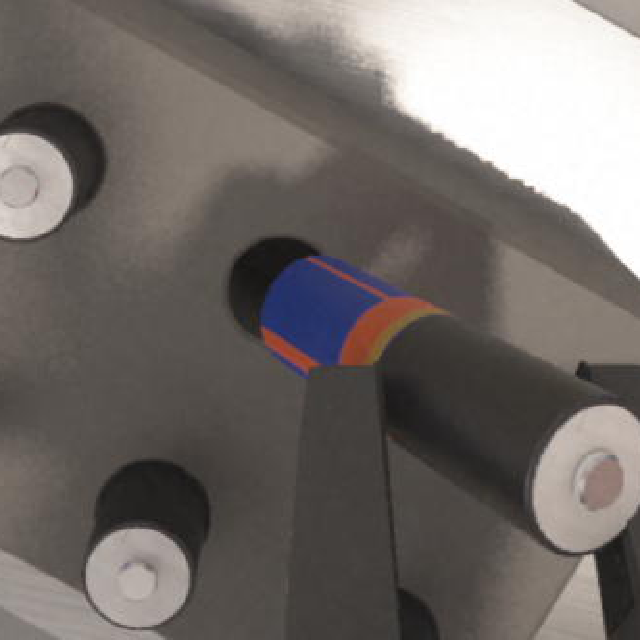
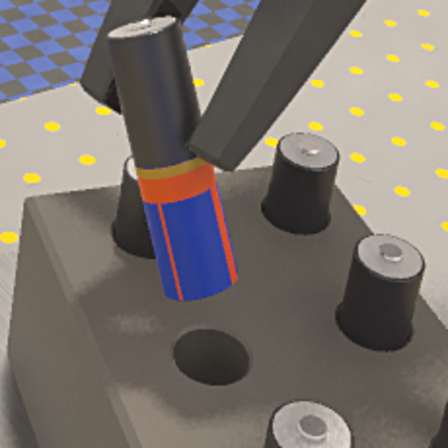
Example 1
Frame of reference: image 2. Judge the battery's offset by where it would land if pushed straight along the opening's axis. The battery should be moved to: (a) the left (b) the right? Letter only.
b
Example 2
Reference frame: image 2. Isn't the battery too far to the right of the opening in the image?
No
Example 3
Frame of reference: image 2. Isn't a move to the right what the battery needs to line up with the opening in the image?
Yes
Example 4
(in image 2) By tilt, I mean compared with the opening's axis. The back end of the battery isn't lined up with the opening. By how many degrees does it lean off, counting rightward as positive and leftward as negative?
-23°
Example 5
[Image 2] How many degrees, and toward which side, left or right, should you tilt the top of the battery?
23 degrees, right
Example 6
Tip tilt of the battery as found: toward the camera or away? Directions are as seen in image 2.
As found, the tip is tilted 16° toward the camera.
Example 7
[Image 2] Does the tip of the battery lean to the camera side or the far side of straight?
It leans to the camera side, by 16°.
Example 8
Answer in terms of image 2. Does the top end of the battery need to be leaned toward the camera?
Yes
